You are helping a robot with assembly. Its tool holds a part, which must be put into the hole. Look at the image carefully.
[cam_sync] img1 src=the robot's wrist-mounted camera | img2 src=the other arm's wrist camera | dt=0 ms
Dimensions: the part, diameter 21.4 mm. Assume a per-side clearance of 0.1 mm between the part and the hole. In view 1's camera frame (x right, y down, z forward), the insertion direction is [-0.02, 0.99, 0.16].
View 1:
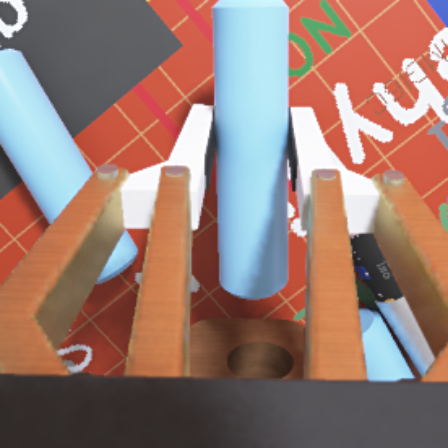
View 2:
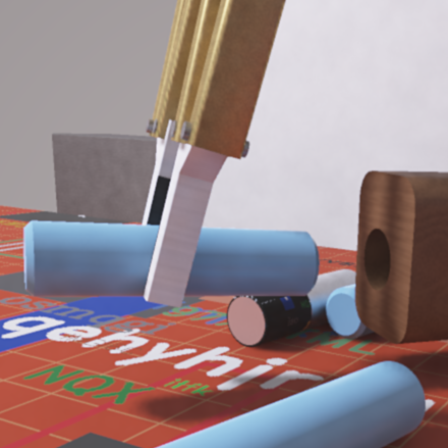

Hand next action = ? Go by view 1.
Swing the part's back end 3 degrees away from the viewer, pivoting on its tip. Move the part 3 mm to the right. Then slide it straight in.
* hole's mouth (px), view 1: [260, 360]
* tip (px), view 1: [253, 284]
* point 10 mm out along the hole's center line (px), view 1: [261, 332]
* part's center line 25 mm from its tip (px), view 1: [252, 209]
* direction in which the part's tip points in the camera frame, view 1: [0.01, 0.98, 0.21]
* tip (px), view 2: [309, 263]
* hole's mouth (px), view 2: [376, 259]
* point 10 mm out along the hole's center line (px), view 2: [350, 260]
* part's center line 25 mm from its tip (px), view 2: [236, 262]
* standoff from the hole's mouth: 26 mm
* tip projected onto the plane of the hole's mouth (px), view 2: [380, 261]
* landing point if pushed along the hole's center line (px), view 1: [251, 360]
